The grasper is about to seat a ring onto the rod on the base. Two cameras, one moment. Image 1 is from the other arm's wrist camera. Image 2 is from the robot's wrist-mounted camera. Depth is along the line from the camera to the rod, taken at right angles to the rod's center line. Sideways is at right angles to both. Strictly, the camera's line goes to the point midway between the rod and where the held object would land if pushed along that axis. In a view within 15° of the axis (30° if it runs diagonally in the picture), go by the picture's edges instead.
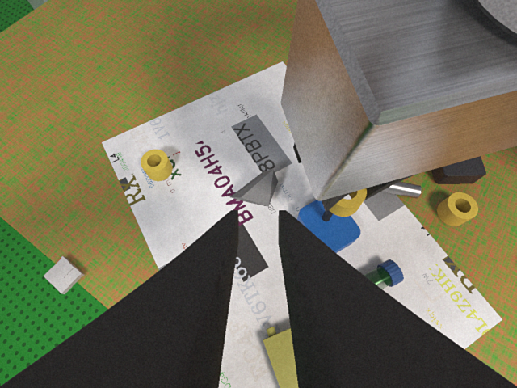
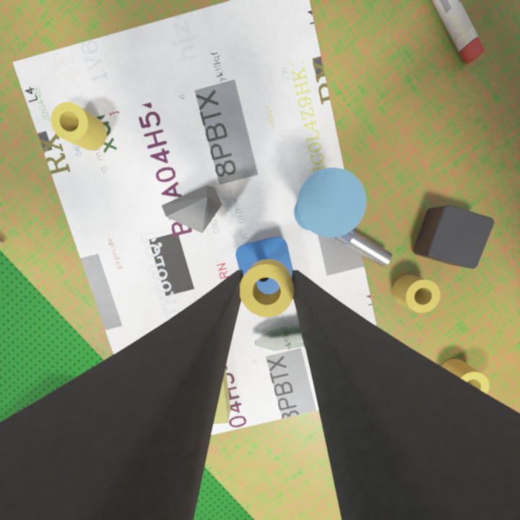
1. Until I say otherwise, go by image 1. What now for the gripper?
Swing the ring's rear end 3.0° away from the camera, pivoting on its leading end. Shift the ring 5 mm left. Then slide it straight on.
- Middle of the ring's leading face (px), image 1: [342, 200]
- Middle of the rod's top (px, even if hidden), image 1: [336, 199]
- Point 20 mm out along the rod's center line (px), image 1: [341, 189]
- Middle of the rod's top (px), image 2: [263, 275]
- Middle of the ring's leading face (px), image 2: [268, 282]
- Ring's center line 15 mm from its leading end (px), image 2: [267, 288]
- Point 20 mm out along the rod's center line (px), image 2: [262, 282]
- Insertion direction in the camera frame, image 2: [0.00, -0.11, 0.99]
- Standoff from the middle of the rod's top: 3 mm
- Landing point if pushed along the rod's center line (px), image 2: [268, 281]
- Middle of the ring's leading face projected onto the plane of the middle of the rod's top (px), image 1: [341, 201]
